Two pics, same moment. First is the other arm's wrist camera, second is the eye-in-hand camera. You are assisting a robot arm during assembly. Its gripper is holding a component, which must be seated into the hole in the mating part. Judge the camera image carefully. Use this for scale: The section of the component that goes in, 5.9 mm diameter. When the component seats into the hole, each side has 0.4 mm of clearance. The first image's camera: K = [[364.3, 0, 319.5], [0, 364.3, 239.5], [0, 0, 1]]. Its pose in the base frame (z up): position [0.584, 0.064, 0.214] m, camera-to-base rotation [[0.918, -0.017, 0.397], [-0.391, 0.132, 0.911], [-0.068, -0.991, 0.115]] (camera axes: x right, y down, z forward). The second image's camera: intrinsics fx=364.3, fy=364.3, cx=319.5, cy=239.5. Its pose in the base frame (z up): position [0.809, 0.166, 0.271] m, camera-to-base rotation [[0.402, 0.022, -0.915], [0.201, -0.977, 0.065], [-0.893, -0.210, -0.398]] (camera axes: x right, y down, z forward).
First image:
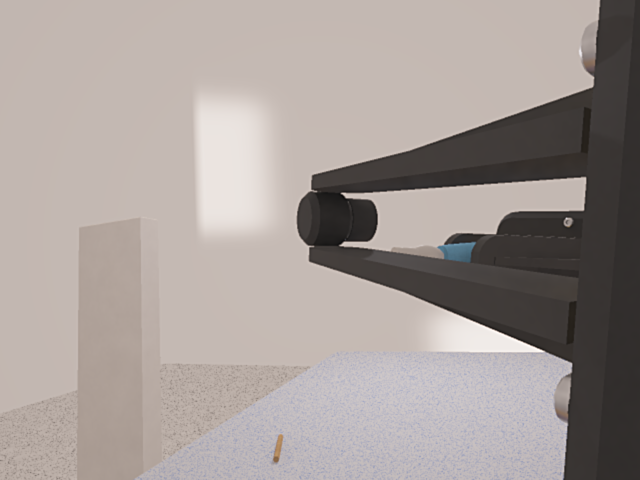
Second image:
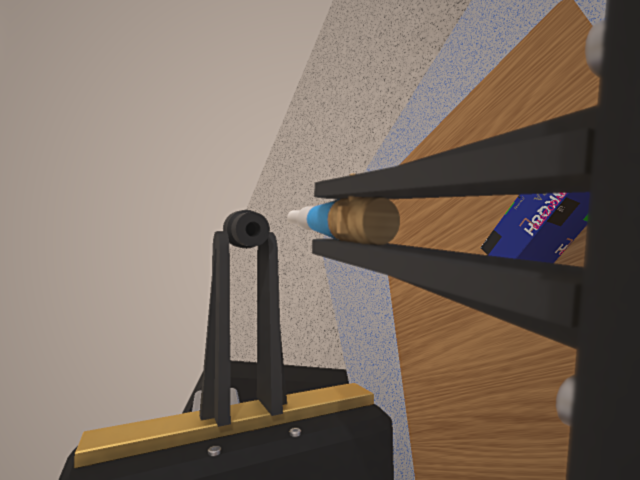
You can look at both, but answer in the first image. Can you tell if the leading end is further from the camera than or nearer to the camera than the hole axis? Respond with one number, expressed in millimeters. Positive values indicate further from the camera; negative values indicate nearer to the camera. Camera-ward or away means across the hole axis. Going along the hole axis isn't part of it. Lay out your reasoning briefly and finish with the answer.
The first image: leading end at [393, 254], hole at [366, 220]
The second image: leading end at [293, 217], hole at [253, 229]
Let g be the gap along the axis, d the offset away from the first image's camera, and s the offset downward in the first image
s ≈ 12.5 mm
In the first image it looks 11.1 mm out along the axis: 0.86 g - 0.51 d + 0.03 s = 11.1
In the second image it looks -4.9 mm across the axis (down is positive): -1.0 d + 0.08 s = -4.9
Solving: g = 16.0 mm, d = 5.9 mm
Answer: 5.9
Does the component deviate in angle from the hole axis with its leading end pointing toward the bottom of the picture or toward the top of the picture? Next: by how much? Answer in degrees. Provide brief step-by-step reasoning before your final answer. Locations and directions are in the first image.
Leading end at [393, 254]
30 mm back along its center line: [455, 257]
If it were straight, that would be at [453, 253]
The difference has a component of 3.3 px toward the bottom of the picture
At about 2.38 px/mm, that's 3.3 / 2.38 = 1.4 mm
Its rear end leans asin(1.4 / 30) = 3° that way, so its leading end points toward the top of the picture
Answer: 3 degrees up
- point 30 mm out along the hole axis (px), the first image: [433, 222]
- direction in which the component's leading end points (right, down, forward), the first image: [-0.93, -0.06, -0.36]
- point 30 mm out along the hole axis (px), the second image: [274, 229]
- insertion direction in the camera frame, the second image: [-0.43, -0.03, 0.90]
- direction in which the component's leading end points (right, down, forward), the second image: [-0.46, -0.07, 0.88]
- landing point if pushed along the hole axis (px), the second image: [281, 218]
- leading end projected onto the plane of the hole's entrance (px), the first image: [358, 254]
